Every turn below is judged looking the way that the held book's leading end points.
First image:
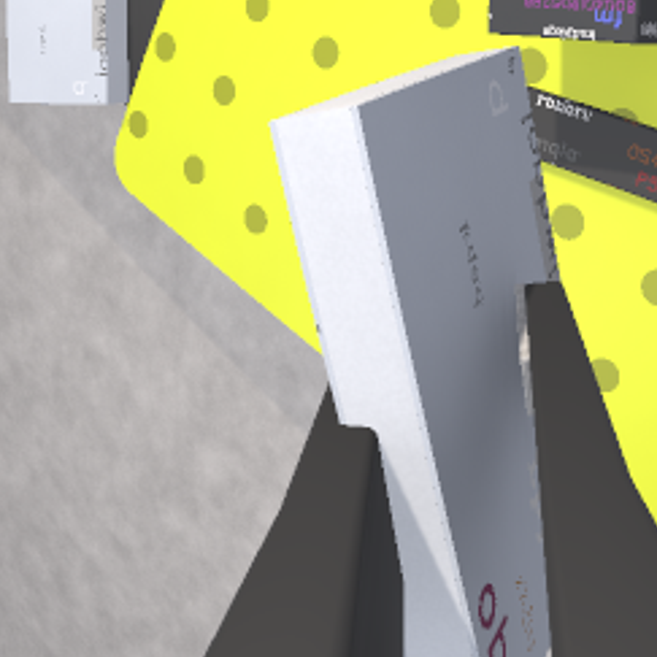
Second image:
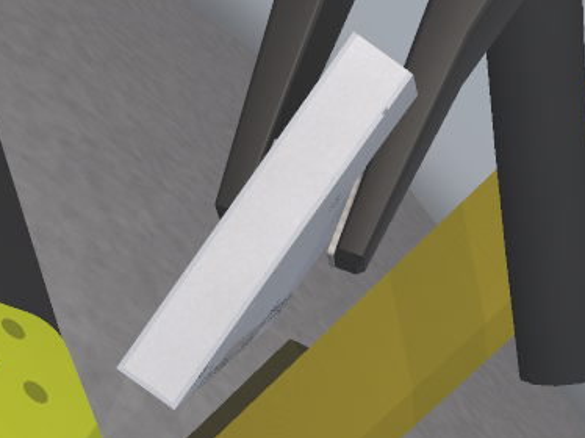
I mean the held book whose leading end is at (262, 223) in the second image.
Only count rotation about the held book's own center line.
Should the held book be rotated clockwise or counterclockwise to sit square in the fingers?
clockwise
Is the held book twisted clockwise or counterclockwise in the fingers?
counterclockwise
